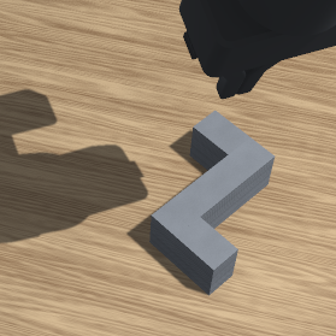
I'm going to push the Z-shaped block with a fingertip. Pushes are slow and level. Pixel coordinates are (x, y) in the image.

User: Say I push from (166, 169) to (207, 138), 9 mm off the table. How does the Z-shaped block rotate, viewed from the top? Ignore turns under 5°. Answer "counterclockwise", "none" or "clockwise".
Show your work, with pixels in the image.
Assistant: In the image, it goes mostly right.
The center of mass is at (212, 199). Projected to the push's height, it's at (211, 205).
The push's line passes above the center of mass.
Pushing right, above the center of mass, turns it clockwise.
Answer: clockwise
